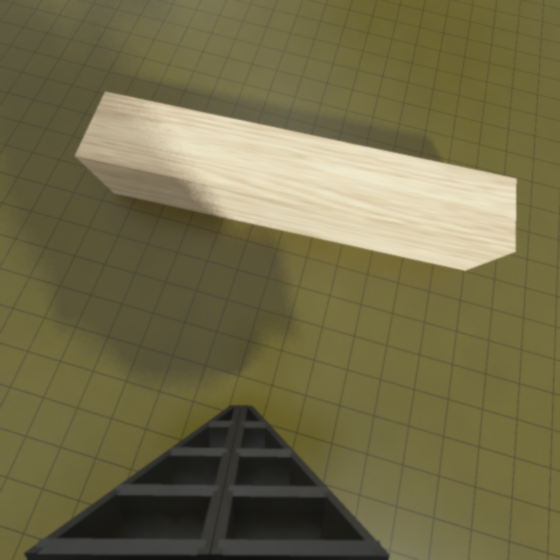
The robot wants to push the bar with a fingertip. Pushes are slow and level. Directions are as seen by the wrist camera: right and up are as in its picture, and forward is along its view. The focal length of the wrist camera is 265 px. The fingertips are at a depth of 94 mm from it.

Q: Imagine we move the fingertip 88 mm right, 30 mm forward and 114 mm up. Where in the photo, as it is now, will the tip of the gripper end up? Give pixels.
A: (439, 136)

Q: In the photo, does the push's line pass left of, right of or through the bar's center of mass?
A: Right of it

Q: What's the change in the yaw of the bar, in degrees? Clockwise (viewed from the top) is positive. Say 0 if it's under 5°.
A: -32
